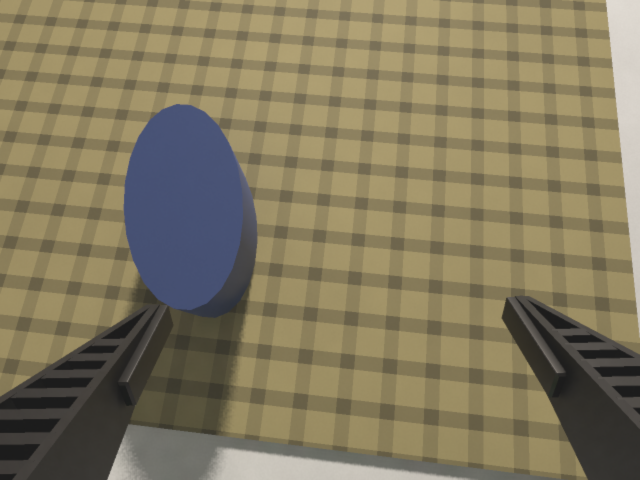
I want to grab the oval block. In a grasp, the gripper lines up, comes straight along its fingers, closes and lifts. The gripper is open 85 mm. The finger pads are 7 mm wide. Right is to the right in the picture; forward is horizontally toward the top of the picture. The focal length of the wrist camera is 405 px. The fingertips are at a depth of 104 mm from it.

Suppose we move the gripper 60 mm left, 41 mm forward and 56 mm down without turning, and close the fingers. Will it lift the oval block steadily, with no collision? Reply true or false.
true

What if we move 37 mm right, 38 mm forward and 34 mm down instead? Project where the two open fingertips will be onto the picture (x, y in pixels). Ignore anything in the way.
(317, 218) and (554, 211)

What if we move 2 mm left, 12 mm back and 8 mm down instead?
(170, 362) and (487, 355)

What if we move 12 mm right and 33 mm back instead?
(206, 455) and (570, 448)

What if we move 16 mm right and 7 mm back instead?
(233, 343) and (572, 336)
